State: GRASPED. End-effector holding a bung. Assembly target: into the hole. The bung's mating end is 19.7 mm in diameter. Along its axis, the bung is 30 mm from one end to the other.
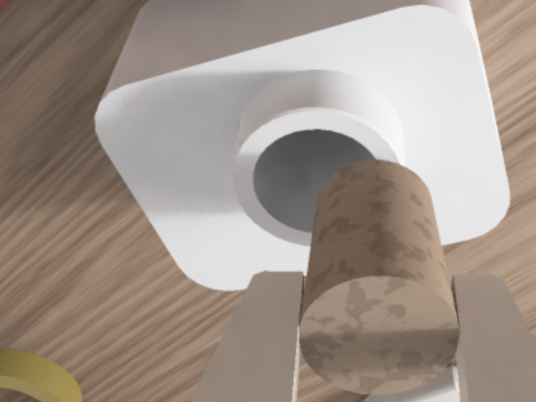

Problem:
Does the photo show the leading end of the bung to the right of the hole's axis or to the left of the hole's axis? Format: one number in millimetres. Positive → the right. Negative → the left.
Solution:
8.9

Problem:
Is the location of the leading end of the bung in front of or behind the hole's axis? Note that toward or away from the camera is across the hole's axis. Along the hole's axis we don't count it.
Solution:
Behind

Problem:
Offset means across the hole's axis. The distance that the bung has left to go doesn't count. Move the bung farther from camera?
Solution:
No
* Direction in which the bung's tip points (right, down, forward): [-0.02, -0.63, 0.78]
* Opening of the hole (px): [318, 184]

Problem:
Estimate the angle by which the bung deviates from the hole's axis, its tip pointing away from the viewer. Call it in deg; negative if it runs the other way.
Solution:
5.5

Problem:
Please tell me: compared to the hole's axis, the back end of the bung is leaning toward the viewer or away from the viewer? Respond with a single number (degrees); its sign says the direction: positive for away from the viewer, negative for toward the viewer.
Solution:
-5.5
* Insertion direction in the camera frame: [-0.01, -0.70, 0.71]
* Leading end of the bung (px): [374, 210]
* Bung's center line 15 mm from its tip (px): [376, 269]
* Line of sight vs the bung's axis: 33.9°
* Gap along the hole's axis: 2.2 mm
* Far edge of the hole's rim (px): [318, 233]
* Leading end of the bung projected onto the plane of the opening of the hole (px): [374, 202]
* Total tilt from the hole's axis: 5.6°
